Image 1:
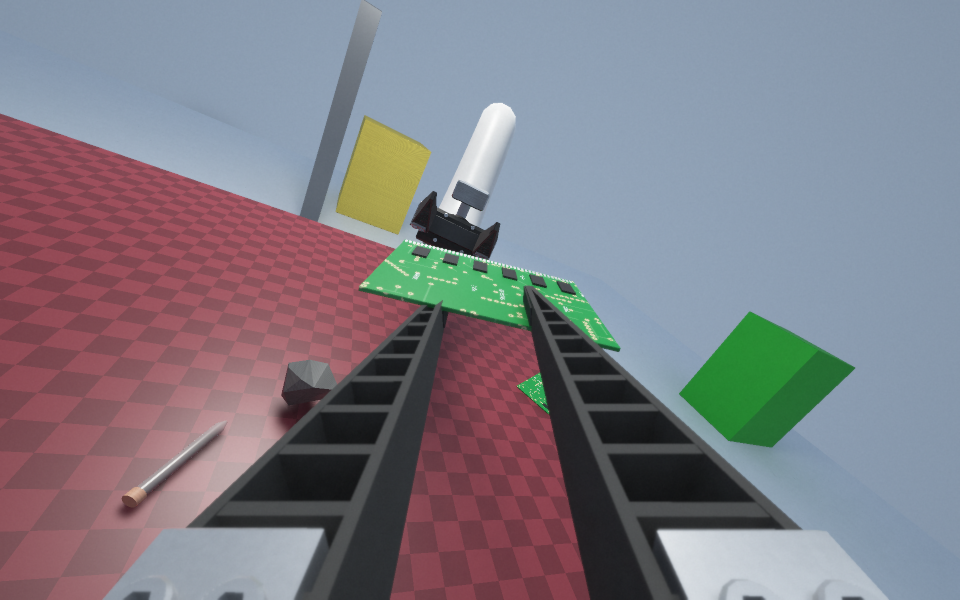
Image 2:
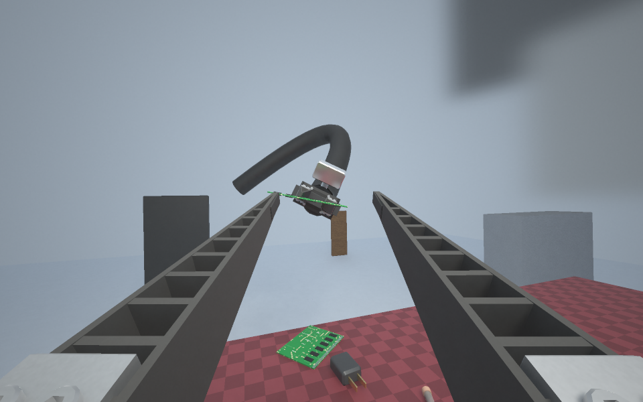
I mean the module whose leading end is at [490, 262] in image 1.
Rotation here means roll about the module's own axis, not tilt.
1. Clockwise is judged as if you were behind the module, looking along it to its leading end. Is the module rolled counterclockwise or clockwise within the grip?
Clockwise
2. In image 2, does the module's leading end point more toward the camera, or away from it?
Toward
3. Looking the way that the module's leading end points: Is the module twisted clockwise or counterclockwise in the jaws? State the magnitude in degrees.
Clockwise, 15 deg
